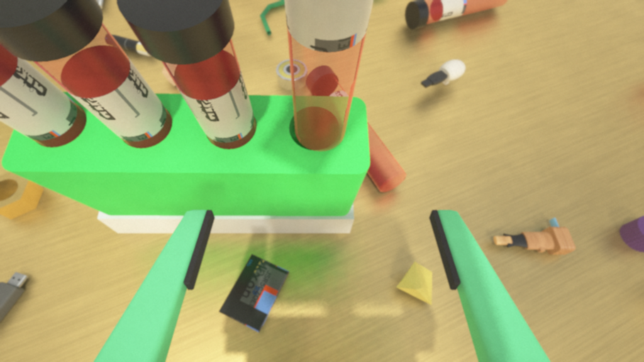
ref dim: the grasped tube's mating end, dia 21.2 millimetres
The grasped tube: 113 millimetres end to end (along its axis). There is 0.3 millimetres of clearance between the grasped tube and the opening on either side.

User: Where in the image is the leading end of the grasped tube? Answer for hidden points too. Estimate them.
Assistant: [320, 130]
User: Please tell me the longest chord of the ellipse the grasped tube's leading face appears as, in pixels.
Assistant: 45
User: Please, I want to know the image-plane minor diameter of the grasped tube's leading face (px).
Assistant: 39
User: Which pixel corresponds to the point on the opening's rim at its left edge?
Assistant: [289, 126]
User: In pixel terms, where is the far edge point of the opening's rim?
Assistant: [315, 106]
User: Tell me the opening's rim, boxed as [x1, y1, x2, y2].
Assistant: [289, 106, 339, 150]
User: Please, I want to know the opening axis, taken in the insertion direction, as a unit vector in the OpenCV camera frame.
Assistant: [-0.04, 0.36, 0.93]
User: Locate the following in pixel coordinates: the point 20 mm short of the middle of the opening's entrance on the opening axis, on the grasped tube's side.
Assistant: [315, 100]
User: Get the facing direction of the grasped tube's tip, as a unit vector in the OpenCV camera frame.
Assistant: [-0.04, 0.36, 0.93]
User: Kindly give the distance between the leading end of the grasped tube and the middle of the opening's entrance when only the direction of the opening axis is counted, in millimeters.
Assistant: 1.1
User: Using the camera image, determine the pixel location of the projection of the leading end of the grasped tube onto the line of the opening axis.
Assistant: [314, 126]
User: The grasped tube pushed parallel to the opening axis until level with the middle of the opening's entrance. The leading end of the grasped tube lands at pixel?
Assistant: [320, 131]
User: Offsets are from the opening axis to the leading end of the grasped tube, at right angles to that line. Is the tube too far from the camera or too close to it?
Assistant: Too close to the camera, by 1.6 mm.
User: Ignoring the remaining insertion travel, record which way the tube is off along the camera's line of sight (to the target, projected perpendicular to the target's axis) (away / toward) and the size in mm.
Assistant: Toward, 1.6 mm
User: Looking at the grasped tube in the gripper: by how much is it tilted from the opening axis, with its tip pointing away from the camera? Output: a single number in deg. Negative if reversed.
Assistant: 0
